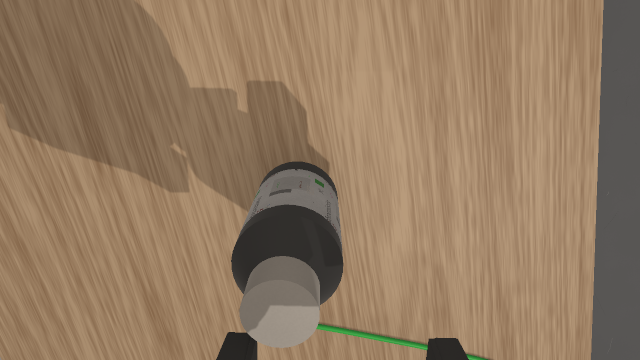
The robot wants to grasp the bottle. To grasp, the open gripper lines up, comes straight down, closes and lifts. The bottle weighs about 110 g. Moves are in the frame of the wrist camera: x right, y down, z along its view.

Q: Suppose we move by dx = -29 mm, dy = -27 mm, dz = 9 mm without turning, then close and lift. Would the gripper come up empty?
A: No.
